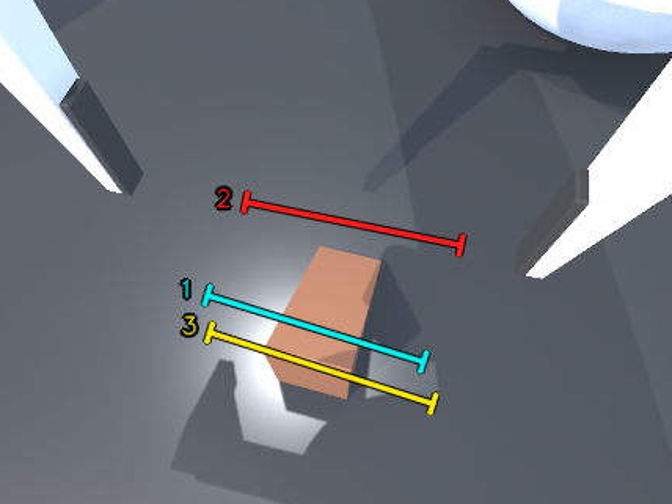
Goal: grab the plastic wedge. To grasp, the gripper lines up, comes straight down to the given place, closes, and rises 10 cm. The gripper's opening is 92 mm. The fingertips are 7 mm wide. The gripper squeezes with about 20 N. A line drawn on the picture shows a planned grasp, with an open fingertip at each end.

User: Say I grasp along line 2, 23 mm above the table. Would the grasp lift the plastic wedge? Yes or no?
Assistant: No
